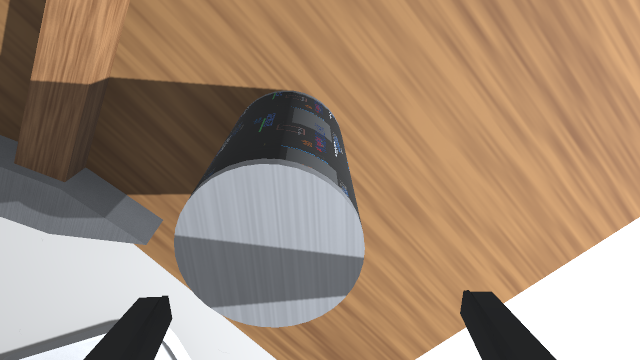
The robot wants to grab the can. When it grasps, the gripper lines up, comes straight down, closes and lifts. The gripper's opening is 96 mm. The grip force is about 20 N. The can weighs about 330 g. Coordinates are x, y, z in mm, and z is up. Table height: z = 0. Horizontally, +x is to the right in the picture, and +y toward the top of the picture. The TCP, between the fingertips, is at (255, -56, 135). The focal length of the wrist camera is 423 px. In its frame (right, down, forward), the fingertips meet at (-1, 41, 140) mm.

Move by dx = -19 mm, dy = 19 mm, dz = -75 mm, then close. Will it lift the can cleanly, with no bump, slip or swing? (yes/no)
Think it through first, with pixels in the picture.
Open fingertips: (173, 169) and (376, 166)
Their height above the table: 60 mm
Way in: clear.
The fingers overlap it by 62 mm from their tips.
Width at the pads: 64 mm
Once gripped, the pads press on it about 5° from head-on.
Weight: about 330 g
Center of mass: (281, 183), 8 mm horizontally from the middle of where it's gripped
The pads can hold that.
Answer: yes
